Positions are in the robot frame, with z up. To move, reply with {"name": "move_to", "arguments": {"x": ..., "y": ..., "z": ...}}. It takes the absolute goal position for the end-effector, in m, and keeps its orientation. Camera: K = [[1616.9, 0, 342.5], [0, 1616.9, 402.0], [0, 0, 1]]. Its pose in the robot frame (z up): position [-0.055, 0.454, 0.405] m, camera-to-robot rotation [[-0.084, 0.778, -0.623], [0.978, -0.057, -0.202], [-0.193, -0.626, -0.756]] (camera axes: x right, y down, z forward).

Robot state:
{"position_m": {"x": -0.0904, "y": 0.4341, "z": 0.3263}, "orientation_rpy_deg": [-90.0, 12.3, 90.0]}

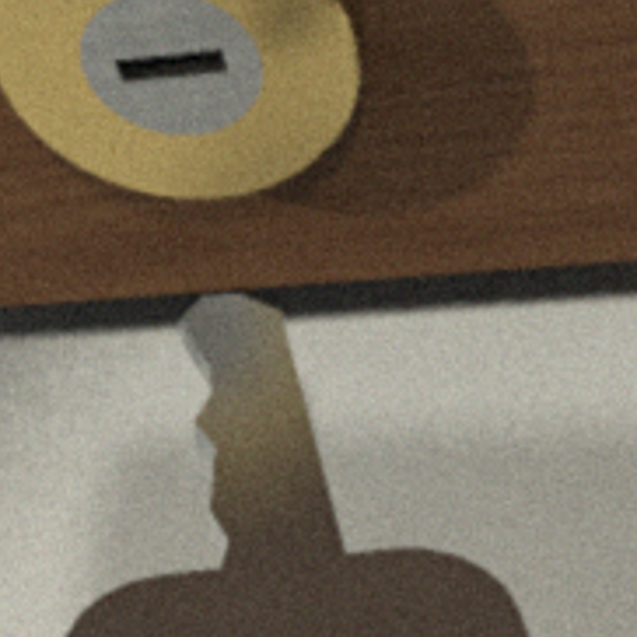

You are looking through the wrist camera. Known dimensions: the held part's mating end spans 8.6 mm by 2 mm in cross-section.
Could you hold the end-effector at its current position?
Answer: {"name": "move_to", "arguments": {"x": -0.0904, "y": 0.4341, "z": 0.3263}}
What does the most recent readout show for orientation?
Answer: [-90.0, 12.3, 90.0]
